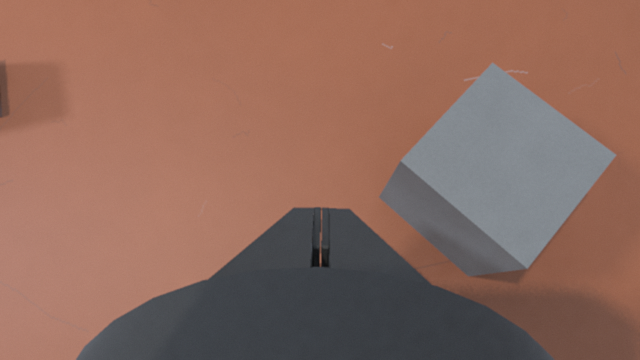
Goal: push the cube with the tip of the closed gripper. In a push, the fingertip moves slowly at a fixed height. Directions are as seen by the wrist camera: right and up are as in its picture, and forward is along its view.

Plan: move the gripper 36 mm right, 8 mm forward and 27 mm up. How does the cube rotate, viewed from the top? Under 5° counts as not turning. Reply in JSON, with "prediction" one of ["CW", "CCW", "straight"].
{"prediction": "CW"}
